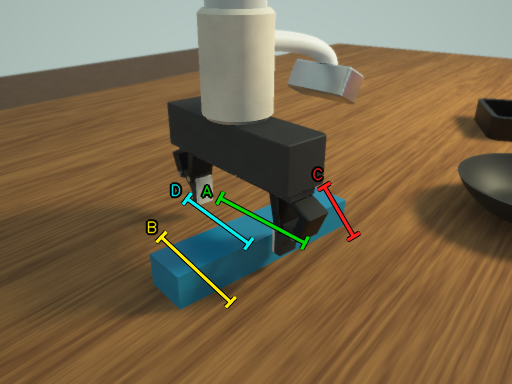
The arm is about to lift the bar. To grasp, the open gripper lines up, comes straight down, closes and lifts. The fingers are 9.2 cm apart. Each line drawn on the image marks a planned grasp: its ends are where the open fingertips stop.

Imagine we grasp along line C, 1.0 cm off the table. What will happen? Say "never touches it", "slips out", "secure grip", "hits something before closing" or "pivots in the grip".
slips out
